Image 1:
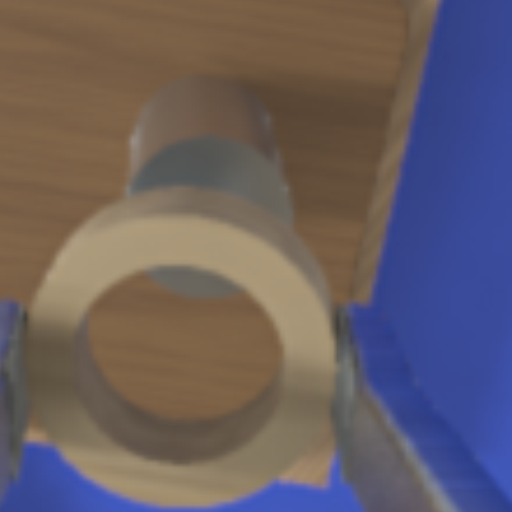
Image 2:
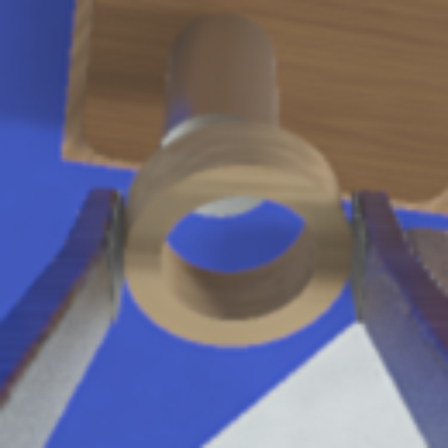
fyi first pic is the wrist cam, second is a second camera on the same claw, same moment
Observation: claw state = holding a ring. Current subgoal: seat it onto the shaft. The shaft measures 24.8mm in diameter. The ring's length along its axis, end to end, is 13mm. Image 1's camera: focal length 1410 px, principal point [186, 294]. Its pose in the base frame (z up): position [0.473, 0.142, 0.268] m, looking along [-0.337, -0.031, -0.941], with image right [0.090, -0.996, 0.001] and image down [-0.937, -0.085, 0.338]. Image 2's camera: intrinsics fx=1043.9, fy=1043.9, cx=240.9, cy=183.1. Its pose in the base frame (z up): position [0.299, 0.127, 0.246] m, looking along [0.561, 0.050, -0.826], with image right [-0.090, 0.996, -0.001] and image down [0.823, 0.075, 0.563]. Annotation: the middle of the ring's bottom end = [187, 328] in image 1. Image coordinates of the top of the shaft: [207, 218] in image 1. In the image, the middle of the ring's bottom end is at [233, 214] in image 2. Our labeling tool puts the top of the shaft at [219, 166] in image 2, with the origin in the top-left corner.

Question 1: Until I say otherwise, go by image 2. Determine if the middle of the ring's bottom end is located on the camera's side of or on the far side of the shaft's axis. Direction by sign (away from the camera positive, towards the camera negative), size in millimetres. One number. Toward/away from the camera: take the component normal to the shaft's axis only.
-7.1
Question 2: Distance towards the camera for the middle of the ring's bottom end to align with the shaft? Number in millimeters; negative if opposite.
-7.1
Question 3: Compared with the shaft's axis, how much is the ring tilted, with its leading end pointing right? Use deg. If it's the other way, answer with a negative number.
-5
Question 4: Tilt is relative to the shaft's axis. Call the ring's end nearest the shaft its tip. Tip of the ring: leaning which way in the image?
Left
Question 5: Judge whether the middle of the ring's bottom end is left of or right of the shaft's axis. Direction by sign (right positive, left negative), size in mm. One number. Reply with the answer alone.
2.9
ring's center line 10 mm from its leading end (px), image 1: [180, 357]
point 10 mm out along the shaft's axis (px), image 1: [209, 239]
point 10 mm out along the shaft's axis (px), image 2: [218, 195]
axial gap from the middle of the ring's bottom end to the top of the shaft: 26.0 mm
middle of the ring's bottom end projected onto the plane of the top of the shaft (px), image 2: [234, 136]
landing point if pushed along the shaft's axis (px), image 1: [186, 264]
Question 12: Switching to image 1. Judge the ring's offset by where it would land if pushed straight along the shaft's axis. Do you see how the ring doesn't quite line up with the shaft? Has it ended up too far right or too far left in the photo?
It's ended up too far left.
